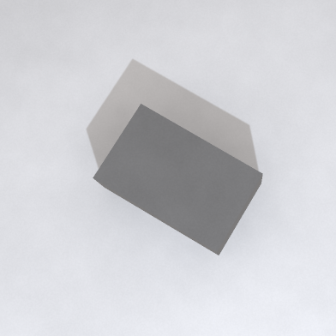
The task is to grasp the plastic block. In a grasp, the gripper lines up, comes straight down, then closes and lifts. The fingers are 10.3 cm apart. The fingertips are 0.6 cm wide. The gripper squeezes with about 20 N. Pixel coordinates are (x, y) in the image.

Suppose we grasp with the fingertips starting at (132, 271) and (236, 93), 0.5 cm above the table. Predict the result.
It's held firmly, and lifts cleanly.
